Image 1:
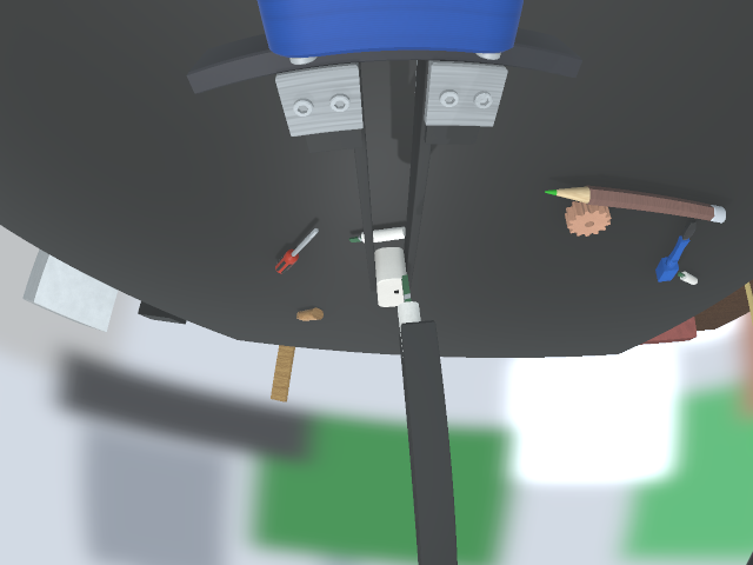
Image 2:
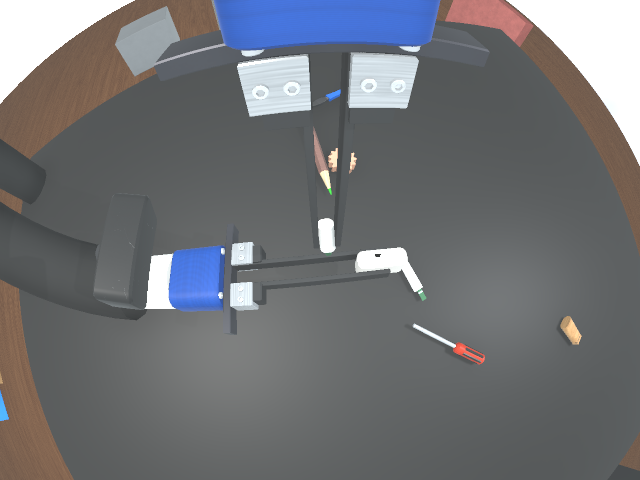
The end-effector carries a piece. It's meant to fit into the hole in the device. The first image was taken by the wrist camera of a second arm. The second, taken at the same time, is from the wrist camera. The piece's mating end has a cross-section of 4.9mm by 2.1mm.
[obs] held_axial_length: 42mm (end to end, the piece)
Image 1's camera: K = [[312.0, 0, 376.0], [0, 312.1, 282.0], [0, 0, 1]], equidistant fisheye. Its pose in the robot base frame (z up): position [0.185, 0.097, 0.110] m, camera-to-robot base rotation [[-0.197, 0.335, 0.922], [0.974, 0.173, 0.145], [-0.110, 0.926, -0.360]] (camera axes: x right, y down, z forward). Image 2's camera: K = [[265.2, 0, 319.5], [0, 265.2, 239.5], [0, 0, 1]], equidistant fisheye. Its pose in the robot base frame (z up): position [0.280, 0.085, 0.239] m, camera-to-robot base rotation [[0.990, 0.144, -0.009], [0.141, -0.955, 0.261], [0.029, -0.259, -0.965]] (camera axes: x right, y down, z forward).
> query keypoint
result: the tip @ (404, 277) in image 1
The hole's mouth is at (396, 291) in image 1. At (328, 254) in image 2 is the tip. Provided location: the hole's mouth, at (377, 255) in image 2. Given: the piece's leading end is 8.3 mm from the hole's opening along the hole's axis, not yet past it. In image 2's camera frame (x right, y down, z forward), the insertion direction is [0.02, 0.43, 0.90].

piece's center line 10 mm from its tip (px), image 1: (407, 303)
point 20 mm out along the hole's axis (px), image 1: (400, 332)
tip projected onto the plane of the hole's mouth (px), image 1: (401, 257)
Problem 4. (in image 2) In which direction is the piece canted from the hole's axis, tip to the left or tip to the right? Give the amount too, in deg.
3 degrees right
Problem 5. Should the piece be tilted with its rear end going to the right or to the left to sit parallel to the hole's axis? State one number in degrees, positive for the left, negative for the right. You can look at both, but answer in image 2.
-3
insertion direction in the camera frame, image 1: [-0.08, -0.92, 0.39]
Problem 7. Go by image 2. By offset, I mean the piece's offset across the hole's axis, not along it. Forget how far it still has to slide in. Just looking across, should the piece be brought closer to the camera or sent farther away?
farther away
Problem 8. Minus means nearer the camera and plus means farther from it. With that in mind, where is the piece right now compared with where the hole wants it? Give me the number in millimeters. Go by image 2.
-12.0 mm
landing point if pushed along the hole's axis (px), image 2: (328, 258)
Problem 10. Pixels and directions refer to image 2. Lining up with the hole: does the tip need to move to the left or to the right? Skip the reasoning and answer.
right
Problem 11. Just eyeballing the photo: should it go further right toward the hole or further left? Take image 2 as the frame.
It should go further right.
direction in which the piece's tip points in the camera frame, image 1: [-0.08, -0.89, 0.44]
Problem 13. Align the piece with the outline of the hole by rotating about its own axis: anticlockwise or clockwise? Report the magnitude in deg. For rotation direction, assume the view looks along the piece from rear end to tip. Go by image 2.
Unclear from this view: somewhere between 23 degrees clockwise and 11 degrees anticlockwise. A closer look or another angle would help.
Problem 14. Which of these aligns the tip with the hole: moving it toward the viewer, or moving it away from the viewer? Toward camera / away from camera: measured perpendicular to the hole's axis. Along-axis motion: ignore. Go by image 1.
away
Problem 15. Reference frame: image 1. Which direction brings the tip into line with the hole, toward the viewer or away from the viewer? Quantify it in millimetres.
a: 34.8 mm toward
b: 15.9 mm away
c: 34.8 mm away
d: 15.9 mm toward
c
